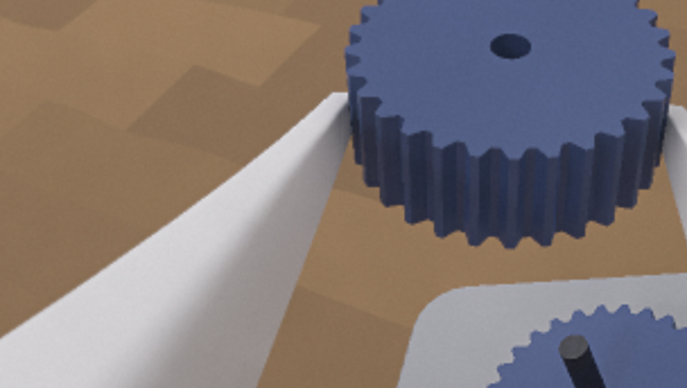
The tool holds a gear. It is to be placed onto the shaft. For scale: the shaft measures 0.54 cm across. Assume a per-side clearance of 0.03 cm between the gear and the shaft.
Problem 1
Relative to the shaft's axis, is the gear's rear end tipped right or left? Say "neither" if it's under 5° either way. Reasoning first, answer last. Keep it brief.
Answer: Leading end at (507, 134)
10 mm back along its center line: (509, 84)
If it were straight, that would be at (487, 86)
The difference has a component of 20.5 px right
At about 6.73 px/mm, that's 20.5 / 6.73 = 3.0 mm
Its rear end leans asin(3.0 / 10) = 17° that way, so its leading end points left
Answer: Right
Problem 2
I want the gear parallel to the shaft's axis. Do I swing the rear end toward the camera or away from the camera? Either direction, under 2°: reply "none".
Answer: Away
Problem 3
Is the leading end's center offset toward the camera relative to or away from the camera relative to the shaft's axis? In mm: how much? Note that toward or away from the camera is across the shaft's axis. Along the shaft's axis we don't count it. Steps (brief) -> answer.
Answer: Leading end at (507, 134), shaft at (573, 346)
Gap along the axis ≈ 50.3 mm
Pushed straight on, it lands at (588, 332)
Its miss has a component of 7.0 px away from the camera
Scale that way ≈ 4.33 px/mm
Offset = 7.0 / 4.33 = 1.6 mm
Answer: 1.6 mm away
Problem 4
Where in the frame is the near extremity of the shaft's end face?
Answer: (577, 357)
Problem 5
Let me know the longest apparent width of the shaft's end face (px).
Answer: 30
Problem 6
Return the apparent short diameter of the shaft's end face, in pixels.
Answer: 23
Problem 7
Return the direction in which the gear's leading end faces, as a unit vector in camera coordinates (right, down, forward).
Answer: [-0.03, 0.75, 0.66]
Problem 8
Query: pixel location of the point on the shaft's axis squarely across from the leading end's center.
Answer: (489, 149)
